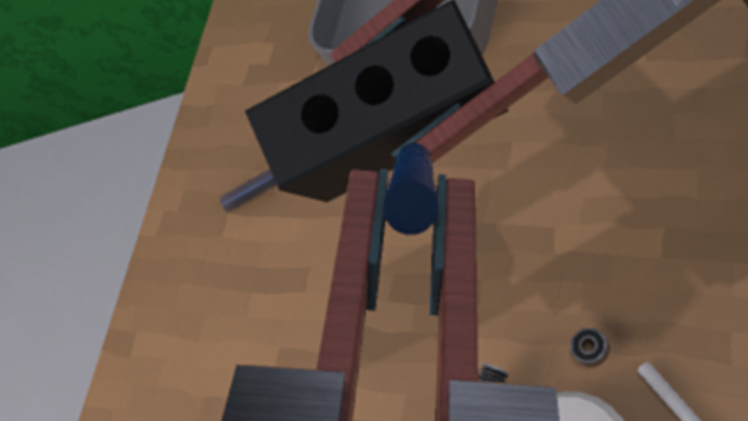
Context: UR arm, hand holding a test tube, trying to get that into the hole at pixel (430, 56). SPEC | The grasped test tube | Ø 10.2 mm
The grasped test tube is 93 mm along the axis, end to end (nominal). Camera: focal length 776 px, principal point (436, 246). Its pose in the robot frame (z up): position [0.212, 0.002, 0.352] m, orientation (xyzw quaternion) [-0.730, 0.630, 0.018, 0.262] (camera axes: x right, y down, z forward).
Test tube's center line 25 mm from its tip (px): (413, 168)
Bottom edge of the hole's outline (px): (430, 76)
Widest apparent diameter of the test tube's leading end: 31 px
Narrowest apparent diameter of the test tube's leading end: 30 px
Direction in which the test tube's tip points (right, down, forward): [-0.02, -0.21, 0.98]
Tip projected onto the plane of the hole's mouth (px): (417, 161)
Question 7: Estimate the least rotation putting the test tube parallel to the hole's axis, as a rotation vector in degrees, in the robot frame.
[-13, 12, -2]
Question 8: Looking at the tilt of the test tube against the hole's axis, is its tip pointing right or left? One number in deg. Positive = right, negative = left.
-11.9
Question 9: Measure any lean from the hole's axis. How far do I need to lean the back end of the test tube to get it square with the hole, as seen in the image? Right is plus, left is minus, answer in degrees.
-11.9°
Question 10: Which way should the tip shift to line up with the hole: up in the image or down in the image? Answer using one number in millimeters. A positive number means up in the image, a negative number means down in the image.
+32
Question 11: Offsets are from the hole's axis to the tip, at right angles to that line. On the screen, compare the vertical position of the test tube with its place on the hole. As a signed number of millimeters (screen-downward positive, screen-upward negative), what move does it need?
-32 mm
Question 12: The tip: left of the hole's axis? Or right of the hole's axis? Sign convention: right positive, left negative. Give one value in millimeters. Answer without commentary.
-4
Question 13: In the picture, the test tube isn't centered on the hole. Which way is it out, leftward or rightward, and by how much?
Leftward, 4 mm
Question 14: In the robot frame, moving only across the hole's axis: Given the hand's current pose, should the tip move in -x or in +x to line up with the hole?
+x
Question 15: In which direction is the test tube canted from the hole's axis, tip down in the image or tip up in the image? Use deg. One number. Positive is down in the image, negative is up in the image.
-13.5
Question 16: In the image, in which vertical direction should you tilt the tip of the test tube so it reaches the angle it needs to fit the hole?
Down
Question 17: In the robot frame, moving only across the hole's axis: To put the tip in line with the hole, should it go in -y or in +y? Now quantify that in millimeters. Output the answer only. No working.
1 mm -y
